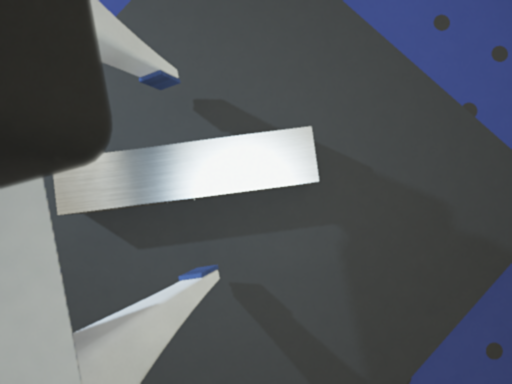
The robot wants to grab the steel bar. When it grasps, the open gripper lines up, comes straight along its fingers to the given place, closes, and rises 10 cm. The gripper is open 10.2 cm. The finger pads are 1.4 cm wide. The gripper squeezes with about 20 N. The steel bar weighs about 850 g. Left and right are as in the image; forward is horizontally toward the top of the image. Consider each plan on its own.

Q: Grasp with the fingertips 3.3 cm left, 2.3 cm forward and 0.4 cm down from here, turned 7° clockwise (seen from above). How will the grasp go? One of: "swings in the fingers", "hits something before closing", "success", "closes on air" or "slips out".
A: swings in the fingers

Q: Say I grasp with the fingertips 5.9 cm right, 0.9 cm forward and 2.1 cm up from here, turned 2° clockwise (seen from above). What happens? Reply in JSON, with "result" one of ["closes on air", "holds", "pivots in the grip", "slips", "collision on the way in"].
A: {"result": "closes on air"}

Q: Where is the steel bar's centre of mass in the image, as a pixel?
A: (189, 172)

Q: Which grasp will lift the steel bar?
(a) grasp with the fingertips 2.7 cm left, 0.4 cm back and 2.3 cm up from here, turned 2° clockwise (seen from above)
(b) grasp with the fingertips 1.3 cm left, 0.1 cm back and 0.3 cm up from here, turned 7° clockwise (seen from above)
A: (b)

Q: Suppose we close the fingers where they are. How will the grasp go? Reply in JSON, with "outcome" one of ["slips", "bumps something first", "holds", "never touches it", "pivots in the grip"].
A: {"outcome": "holds"}

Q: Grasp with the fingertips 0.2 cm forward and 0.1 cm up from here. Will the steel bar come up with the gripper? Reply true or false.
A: true
